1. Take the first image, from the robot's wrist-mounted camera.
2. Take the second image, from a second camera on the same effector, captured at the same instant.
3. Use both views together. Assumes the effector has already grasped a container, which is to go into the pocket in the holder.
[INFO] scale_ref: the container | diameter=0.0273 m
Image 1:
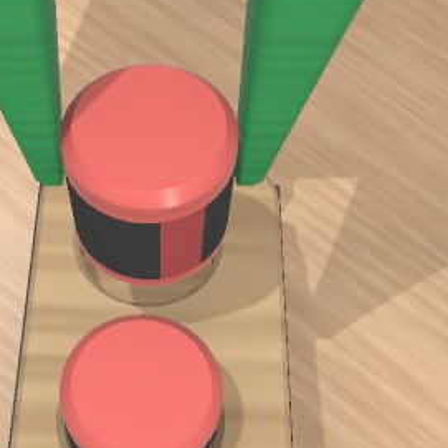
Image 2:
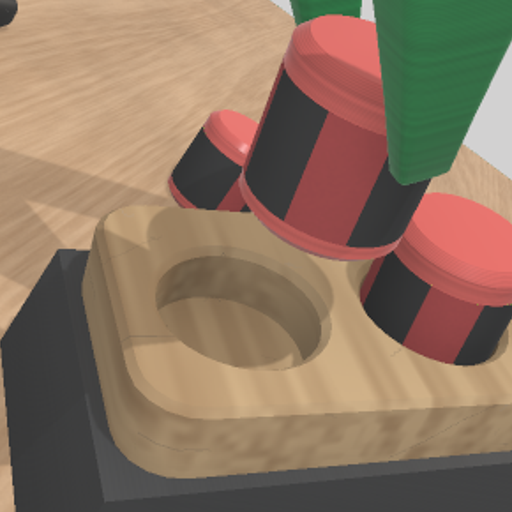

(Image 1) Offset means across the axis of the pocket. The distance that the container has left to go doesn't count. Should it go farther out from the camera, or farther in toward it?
Farther out from the camera, 7 mm.
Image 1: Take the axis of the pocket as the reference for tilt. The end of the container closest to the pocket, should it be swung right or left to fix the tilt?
It should be swung left.
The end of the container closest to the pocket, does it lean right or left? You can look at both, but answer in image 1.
It leans right.
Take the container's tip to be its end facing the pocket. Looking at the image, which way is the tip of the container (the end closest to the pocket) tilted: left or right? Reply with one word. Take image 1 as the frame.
right
